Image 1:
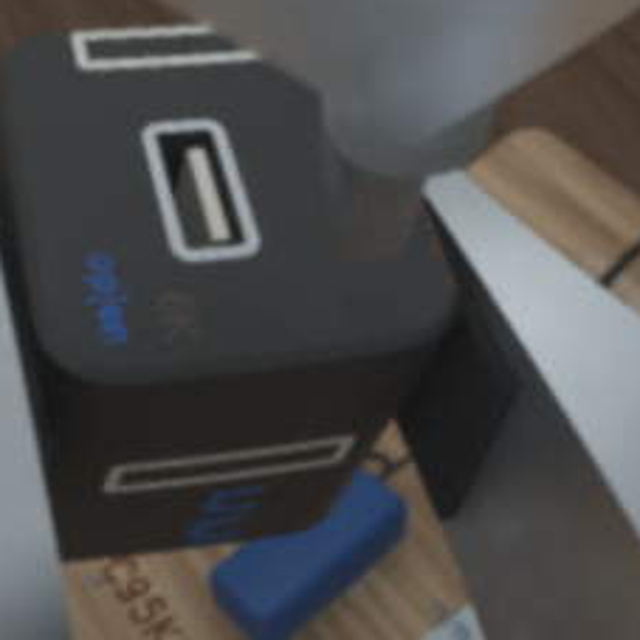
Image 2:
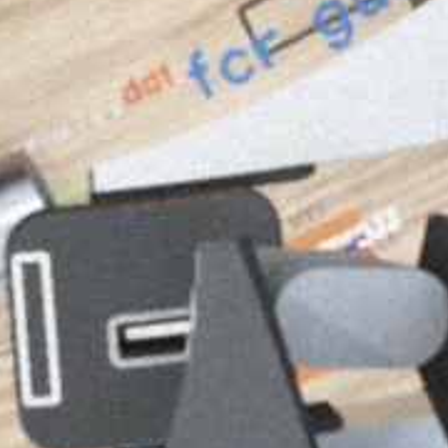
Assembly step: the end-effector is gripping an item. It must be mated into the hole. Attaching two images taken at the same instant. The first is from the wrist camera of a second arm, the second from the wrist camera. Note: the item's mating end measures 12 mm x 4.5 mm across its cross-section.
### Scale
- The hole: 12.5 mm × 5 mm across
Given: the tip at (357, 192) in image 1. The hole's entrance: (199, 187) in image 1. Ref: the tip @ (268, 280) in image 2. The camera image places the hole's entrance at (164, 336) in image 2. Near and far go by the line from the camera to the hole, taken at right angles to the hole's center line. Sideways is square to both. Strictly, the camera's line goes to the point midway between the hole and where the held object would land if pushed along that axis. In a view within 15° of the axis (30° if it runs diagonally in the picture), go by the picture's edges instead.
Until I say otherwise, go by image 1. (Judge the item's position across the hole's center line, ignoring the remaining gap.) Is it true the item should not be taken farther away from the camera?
No
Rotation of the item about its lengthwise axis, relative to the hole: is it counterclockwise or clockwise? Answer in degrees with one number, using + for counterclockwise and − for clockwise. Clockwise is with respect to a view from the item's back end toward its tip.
-11
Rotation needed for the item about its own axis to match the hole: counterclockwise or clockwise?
counterclockwise
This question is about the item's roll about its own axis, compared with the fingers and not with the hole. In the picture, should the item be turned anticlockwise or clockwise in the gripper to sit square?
anticlockwise
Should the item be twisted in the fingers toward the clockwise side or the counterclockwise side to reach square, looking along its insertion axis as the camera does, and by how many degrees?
the counterclockwise side, 8 degrees
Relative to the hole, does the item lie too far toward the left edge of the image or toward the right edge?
It lies too far toward the right edge.
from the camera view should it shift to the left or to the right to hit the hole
to the left
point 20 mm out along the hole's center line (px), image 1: (254, 5)
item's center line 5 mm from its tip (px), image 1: (372, 145)
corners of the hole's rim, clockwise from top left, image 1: (154, 133), (211, 128), (247, 245), (185, 251)
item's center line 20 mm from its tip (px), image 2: (312, 298)
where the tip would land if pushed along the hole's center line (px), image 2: (247, 278)
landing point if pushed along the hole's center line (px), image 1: (311, 295)
